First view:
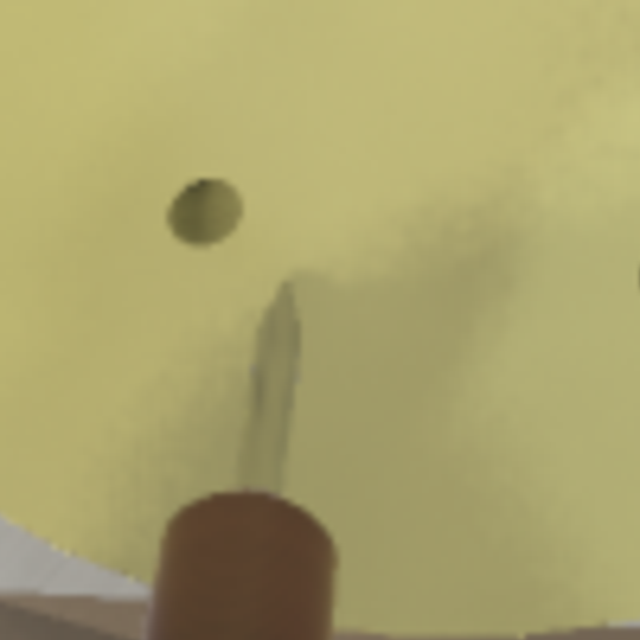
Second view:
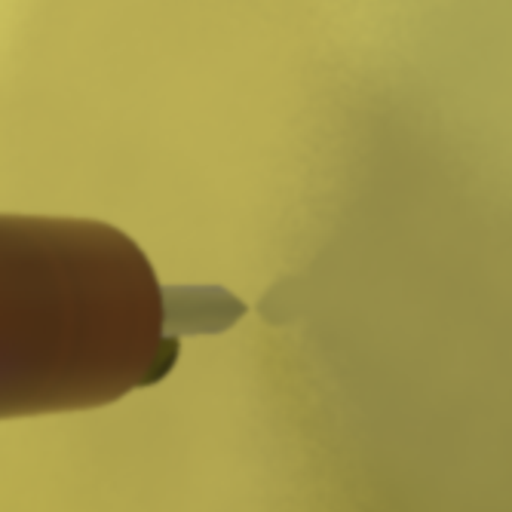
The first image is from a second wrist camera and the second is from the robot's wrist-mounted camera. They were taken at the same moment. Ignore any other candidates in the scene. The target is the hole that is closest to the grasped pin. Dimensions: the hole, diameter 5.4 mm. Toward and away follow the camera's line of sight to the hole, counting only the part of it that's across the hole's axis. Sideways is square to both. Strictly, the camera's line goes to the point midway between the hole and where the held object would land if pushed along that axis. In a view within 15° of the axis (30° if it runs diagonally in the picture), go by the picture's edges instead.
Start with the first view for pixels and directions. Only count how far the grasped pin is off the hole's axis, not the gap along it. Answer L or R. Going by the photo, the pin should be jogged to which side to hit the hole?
L

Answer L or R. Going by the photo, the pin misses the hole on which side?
R

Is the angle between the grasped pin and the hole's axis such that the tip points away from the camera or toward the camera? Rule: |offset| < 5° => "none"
none

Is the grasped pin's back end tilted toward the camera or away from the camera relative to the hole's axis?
away

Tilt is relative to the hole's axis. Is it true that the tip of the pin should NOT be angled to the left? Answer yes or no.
no

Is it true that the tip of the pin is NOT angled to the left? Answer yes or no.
yes

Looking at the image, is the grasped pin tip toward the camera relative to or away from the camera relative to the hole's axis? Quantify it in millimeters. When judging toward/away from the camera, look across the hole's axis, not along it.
7.3 mm away

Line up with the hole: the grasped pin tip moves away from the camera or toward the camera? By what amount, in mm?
7.3 mm toward
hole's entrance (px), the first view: x=205, y=212
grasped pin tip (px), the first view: x=286, y=281
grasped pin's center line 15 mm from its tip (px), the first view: x=263, y=451
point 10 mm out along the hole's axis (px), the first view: x=235, y=298
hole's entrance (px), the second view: x=144, y=350
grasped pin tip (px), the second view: x=245, y=308
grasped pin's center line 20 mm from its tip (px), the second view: x=101, y=313
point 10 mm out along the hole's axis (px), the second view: x=77, y=299
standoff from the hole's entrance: 1.0 mm
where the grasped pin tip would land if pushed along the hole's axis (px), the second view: x=251, y=313
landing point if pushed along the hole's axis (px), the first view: x=283, y=272
